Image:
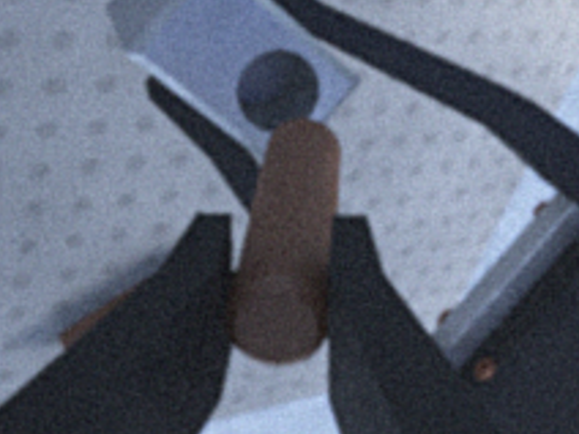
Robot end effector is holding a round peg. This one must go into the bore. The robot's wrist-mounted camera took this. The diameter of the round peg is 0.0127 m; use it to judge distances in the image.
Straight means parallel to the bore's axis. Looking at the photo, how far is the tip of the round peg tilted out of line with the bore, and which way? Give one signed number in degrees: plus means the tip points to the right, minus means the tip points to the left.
17.2°

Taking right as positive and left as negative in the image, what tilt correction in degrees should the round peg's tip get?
-17.2°

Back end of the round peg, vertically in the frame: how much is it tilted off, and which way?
2.3°, down

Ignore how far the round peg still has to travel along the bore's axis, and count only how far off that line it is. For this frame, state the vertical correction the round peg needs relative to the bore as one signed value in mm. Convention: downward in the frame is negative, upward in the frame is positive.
+5.1 mm
